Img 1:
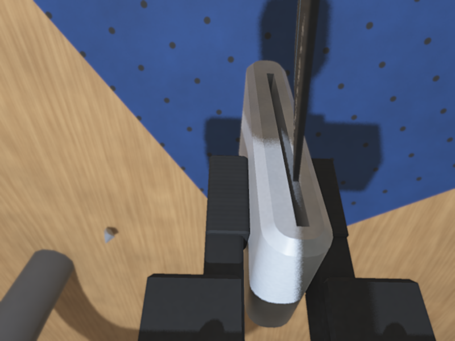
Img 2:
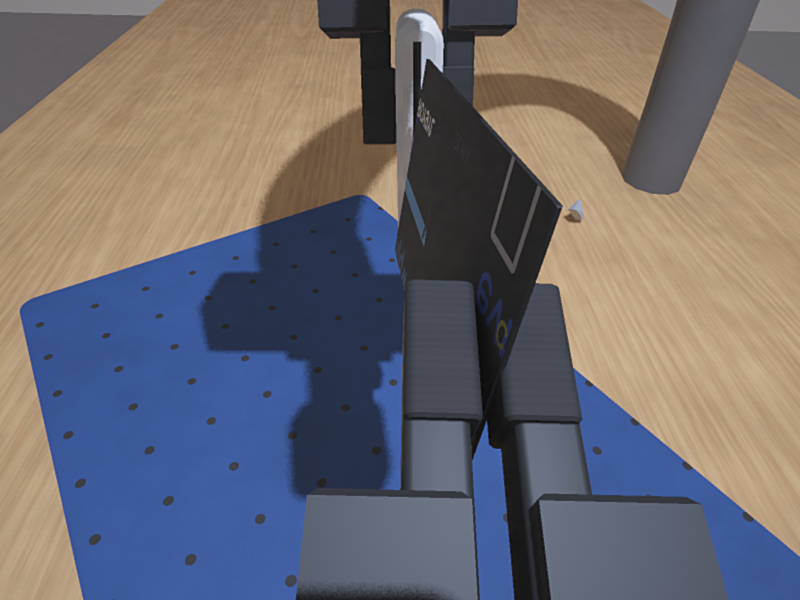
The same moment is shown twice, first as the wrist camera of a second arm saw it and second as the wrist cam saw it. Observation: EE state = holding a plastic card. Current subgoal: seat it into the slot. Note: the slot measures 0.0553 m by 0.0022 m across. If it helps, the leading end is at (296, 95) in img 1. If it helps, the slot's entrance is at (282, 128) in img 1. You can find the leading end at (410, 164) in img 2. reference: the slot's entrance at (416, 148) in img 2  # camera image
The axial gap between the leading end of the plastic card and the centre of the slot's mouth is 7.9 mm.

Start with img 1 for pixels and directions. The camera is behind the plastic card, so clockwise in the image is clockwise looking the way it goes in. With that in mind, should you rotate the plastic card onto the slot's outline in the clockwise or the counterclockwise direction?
Rotate it in the counterclockwise direction.

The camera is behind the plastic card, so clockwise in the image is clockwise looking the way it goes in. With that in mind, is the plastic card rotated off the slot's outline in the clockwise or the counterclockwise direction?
It's rotated off in the clockwise direction.

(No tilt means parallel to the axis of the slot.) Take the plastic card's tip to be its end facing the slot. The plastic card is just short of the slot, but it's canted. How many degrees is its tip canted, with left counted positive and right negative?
-7°

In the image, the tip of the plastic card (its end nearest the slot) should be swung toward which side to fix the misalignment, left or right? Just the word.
left

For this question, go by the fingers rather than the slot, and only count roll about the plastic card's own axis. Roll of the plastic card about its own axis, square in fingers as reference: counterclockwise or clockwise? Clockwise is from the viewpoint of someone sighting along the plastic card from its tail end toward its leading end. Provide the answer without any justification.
clockwise

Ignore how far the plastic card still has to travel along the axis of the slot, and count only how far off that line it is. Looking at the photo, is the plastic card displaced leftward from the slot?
No

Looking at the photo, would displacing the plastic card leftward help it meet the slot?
Yes
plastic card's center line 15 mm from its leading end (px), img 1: (302, 22)
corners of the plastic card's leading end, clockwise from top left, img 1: (294, 49), (297, 49), (298, 176), (292, 176)
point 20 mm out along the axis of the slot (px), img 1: (300, 41)
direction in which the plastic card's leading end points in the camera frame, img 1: [0.09, 0.72, 0.69]
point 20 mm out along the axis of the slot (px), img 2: (418, 173)
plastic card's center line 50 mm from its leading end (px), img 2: (446, 255)
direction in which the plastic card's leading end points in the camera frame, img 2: [-0.13, -0.57, 0.81]
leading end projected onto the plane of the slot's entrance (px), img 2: (409, 155)
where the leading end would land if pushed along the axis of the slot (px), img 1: (289, 124)

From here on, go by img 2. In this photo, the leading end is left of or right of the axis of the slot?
left

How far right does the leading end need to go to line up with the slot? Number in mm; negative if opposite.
+2
